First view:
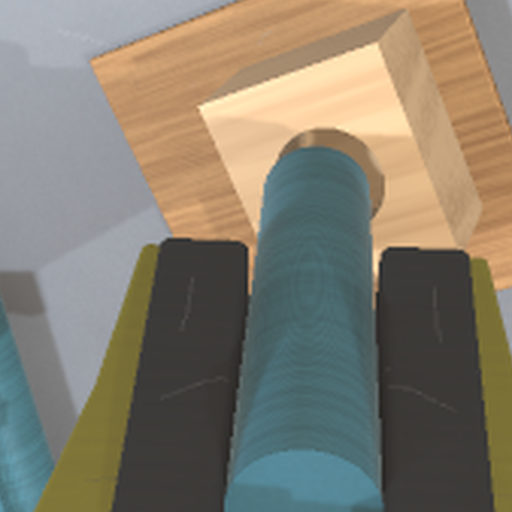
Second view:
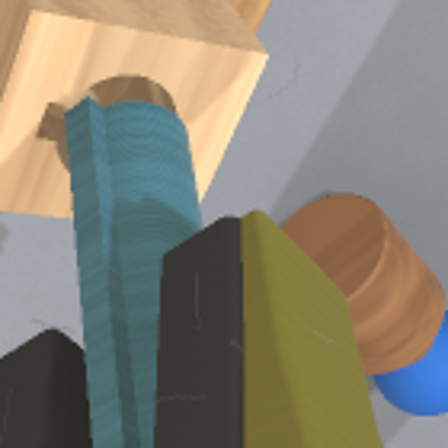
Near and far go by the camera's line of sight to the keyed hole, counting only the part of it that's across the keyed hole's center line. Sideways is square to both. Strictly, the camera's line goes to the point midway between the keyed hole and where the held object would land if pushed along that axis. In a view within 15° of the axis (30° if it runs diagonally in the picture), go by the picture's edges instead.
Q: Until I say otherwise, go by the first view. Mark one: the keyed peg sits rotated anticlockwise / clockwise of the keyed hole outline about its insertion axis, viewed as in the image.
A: clockwise

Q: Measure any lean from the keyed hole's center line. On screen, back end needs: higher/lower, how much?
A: Higher, 3.6°

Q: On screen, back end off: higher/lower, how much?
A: Lower, 3.6°

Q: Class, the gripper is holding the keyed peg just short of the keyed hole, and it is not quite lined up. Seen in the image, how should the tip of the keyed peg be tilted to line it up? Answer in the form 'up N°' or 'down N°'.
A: down 3.6°

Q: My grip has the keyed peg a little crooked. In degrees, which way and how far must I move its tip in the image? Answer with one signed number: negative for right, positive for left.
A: -15.1°
